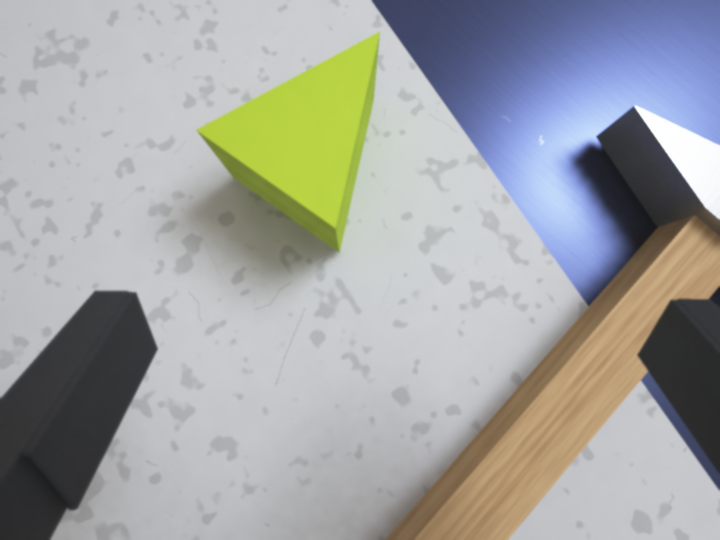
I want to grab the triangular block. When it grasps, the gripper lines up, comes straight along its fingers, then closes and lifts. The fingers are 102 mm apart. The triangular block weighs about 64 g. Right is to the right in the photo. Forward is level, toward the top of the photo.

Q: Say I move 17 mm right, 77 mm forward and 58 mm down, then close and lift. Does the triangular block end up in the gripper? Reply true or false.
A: false
